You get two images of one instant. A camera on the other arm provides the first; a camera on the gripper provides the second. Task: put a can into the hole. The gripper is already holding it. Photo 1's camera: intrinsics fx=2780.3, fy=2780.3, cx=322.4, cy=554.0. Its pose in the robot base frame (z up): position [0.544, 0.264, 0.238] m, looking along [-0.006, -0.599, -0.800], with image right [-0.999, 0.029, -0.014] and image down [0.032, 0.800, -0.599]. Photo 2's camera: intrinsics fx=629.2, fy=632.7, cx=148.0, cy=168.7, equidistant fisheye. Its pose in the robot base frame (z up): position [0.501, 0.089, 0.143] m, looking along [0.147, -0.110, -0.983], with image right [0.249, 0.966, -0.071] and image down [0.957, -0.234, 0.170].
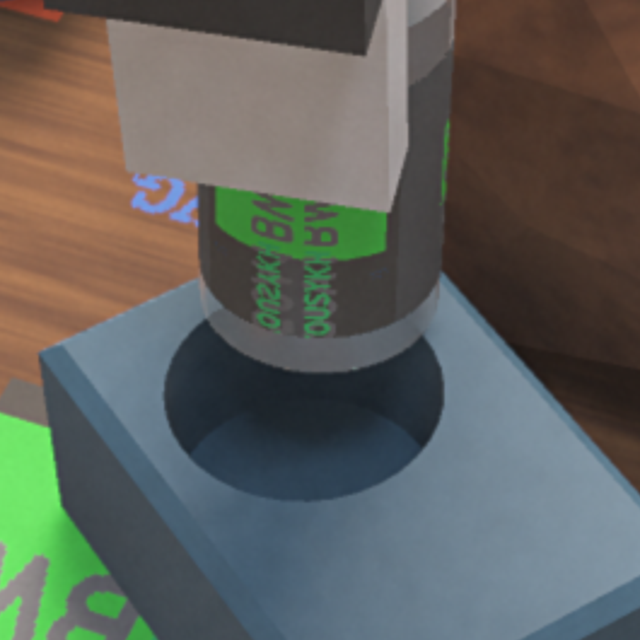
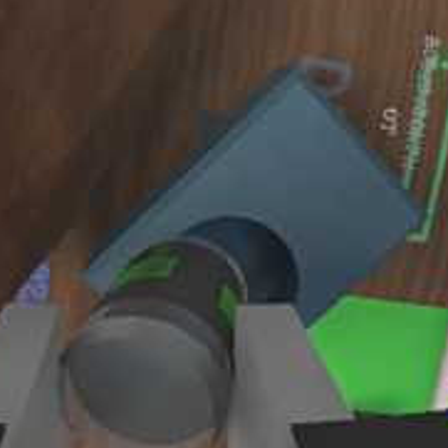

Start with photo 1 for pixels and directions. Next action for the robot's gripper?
Tilt the can's back end 7.4° toward the camera, pivoting on its leading end. Shift the can 1.8 mm left and 8.3 mm toward the camera. Then push it straight in.
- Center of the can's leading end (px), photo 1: [319, 306]
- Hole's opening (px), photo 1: [304, 390]
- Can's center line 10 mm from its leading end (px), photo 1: [320, 228]
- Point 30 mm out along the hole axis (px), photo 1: [297, 176]
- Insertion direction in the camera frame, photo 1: [0.01, 0.60, 0.80]
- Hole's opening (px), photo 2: [228, 285]
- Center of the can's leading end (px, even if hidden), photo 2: [184, 292]
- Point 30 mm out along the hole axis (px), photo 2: [238, 354]
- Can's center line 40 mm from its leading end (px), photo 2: [139, 397]
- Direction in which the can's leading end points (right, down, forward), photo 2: [0.20, -0.17, 0.96]
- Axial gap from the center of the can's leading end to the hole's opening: 3.1 mm
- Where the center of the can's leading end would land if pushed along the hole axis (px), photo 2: [185, 286]
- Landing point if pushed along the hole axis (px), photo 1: [319, 327]
